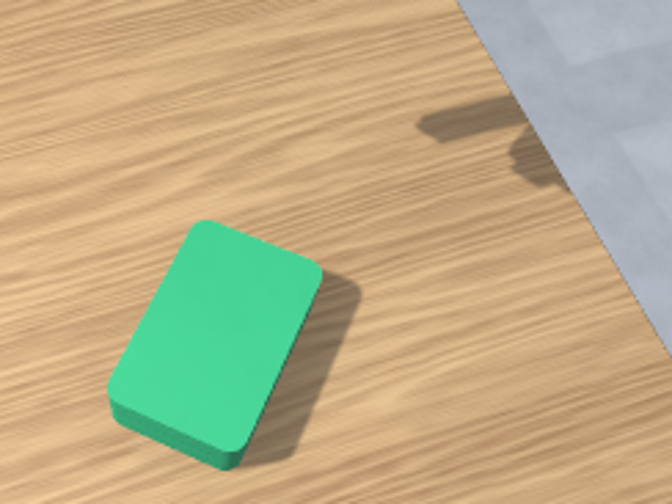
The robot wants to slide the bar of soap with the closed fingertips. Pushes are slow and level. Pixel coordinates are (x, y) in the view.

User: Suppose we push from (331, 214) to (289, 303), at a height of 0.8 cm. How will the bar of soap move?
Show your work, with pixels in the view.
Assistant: In the view, it goes mostly down.
The center of mass is at (215, 343). Projected to the push's height, it's at (215, 348).
The push's line passes right of the center of mass.
Pushing down, right of the center of mass, turns it clockwise.
Answer: It slides, and turns clockwise by about 10° (seen from above).
